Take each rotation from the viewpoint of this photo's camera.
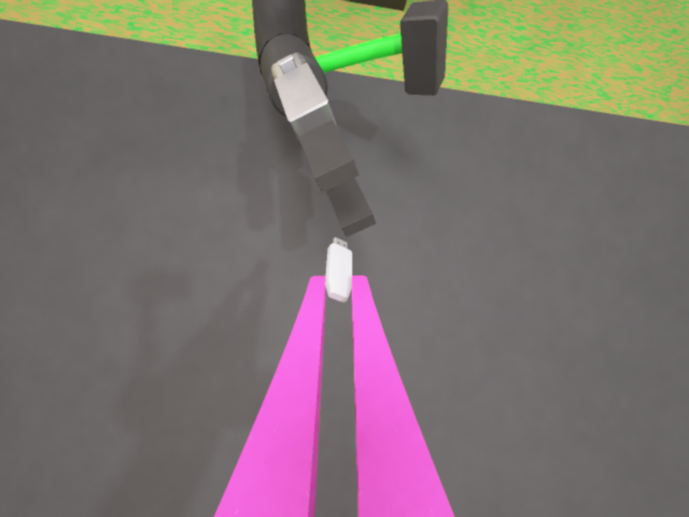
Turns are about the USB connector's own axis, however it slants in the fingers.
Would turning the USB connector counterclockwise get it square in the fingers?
yes

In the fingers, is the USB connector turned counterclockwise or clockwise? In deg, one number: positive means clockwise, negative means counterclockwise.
31.2
